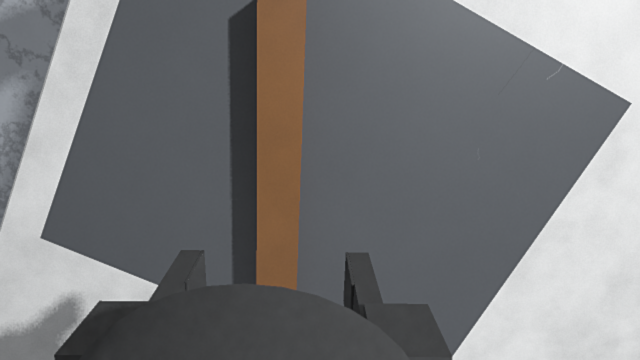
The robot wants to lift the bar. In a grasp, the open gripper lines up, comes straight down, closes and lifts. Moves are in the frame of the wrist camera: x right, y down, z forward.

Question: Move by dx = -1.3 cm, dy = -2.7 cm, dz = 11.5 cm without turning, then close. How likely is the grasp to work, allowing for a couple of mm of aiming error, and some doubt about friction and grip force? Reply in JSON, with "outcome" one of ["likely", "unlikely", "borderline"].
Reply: {"outcome": "borderline"}

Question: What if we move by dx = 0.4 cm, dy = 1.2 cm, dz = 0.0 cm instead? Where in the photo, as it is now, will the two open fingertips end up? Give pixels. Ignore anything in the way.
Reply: (216, 310) and (355, 311)

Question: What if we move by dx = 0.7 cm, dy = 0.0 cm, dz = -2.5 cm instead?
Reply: (205, 295) and (372, 297)
